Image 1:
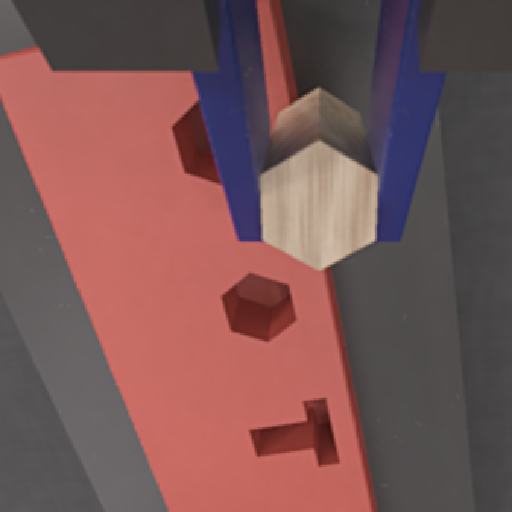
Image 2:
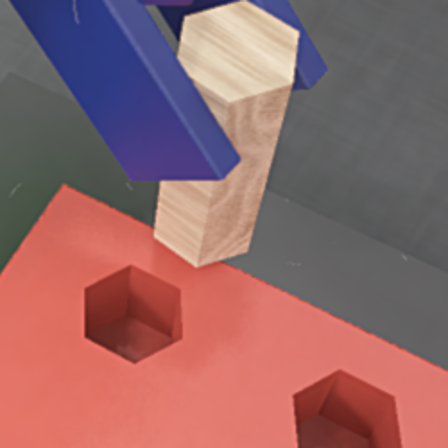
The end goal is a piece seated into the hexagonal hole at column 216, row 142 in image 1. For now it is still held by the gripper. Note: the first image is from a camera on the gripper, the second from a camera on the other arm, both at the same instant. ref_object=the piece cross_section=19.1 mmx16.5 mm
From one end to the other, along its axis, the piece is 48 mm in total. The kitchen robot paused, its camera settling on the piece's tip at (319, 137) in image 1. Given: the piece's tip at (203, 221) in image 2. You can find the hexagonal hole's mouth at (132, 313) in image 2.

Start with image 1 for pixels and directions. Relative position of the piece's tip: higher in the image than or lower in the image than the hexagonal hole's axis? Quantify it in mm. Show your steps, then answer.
Tip at (319, 137), hexagonal hole at (216, 142)
Gap along the axis ≈ 1.9 mm
Pushed straight in, it lands at (319, 135)
Its miss has a component of 7.5 px up in the image
Scale that way ≈ 4.9 px/mm
Offset = 7.5 / 4.9 = 1.5 mm
=> higher, 1.5 mm

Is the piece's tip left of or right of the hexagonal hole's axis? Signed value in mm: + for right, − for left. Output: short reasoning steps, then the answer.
Tip at (319, 137), hexagonal hole at (216, 142)
Gap along the axis ≈ 1.9 mm
Pushed straight in, it lands at (319, 135)
Its miss has a component of 103.2 px right
Scale that way ≈ 4.75 px/mm
Offset = 103.2 / 4.75 = 21.7 mm
=> +21.7

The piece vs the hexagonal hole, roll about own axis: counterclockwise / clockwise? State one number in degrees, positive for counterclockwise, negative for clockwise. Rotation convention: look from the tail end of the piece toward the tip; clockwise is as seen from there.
-11
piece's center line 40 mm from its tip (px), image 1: (319, 192)
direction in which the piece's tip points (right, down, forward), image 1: [0.00, -0.51, 0.86]
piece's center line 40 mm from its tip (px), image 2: (230, 85)
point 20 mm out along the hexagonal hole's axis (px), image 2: (139, 257)
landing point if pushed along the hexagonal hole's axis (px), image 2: (202, 226)

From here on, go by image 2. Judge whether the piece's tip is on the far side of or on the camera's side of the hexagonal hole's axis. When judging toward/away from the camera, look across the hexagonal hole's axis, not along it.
far side

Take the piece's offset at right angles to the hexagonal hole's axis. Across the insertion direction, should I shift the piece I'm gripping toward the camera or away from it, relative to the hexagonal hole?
I should shift it toward the camera.
